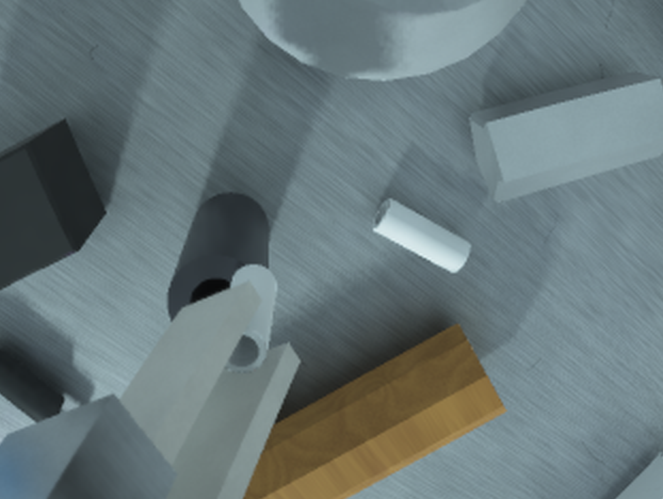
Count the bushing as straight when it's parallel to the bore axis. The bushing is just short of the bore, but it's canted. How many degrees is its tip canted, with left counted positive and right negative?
-3°

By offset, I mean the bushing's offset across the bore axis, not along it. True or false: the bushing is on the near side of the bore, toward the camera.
True

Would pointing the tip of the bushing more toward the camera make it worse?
Yes

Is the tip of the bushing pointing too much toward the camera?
Yes

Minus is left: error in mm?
7.9 mm

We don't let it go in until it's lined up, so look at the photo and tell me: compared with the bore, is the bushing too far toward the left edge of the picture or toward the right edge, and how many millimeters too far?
Toward the right edge, 7.9 mm
